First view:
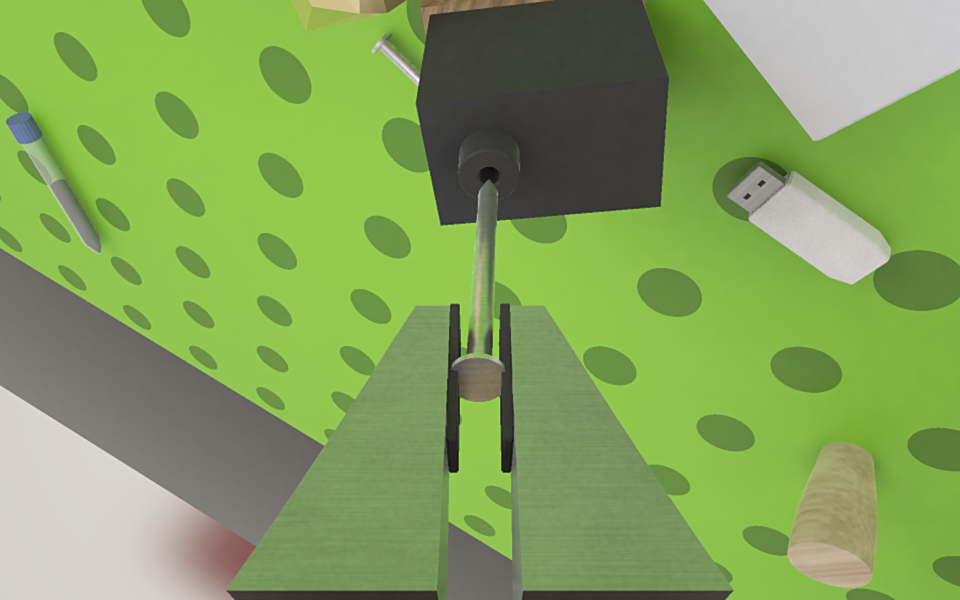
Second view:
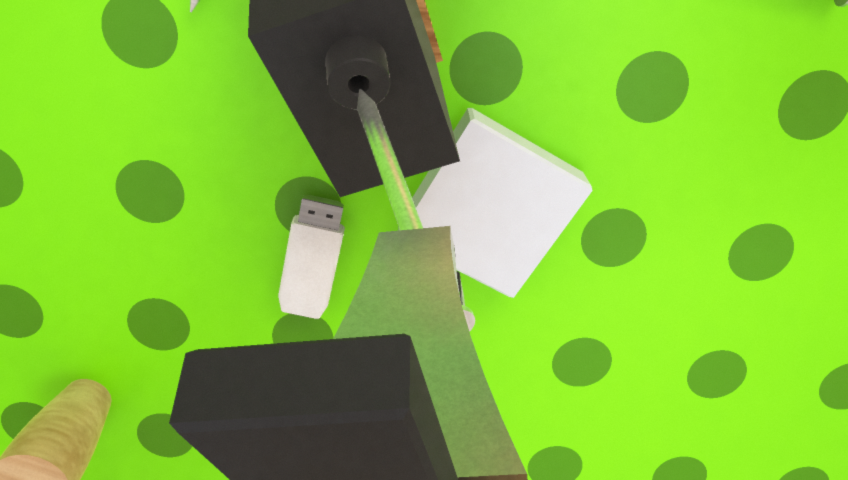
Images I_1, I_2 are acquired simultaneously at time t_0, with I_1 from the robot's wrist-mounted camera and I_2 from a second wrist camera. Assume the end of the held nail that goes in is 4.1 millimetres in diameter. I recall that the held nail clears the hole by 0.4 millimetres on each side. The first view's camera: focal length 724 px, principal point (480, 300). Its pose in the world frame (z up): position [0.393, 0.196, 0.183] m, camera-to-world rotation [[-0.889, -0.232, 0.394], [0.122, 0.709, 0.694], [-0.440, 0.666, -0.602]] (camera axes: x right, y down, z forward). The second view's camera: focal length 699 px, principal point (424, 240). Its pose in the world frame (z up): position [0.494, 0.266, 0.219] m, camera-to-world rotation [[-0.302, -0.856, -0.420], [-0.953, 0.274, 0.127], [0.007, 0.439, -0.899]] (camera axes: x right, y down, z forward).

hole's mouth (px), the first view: (489, 176)
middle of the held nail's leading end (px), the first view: (489, 180)
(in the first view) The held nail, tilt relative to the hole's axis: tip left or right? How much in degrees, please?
right, 1°
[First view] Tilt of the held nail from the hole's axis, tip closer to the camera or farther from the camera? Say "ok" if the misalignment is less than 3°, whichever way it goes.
farther
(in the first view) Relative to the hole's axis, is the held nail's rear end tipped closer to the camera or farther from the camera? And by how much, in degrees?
closer, 8°
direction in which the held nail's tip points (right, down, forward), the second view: [-0.27, -0.71, 0.64]
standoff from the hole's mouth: 1.7 mm
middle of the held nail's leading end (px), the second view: (360, 90)
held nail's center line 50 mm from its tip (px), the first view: (481, 317)
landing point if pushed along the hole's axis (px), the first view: (489, 176)
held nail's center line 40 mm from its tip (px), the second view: (407, 216)
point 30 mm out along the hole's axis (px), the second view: (371, 182)
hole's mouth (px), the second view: (359, 85)
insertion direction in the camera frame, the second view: [-0.14, -0.76, 0.63]
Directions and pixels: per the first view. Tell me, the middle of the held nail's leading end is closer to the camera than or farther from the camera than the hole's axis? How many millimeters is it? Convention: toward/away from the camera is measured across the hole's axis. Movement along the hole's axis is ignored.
closer, 0.1 mm
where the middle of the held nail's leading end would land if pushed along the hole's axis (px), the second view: (359, 85)
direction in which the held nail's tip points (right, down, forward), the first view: [0.04, -0.59, 0.81]
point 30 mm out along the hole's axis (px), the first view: (487, 266)
